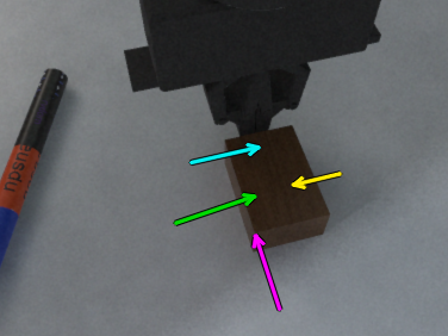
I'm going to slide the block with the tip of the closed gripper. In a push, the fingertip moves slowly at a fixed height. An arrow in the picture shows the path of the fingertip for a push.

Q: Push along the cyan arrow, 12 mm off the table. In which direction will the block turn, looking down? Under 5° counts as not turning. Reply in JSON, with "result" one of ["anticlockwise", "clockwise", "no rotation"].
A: {"result": "clockwise"}
